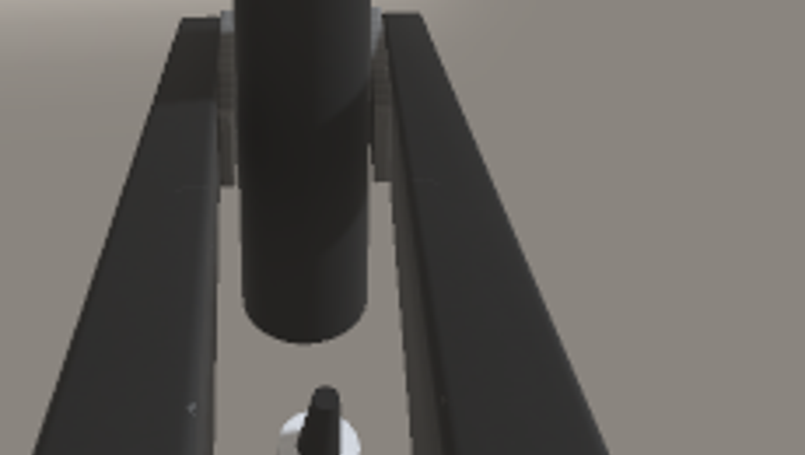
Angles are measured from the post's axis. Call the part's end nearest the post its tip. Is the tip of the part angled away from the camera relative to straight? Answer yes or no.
no

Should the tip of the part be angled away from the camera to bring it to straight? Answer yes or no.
yes

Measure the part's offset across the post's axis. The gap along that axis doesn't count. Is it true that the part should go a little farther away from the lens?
No

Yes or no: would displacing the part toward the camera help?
Yes

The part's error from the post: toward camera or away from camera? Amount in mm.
Away from camera, 1.3 mm.

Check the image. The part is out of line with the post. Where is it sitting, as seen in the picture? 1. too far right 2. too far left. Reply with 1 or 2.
2

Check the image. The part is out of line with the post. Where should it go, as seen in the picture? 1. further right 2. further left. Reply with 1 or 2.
1

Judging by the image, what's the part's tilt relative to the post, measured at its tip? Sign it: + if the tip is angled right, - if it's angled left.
6°
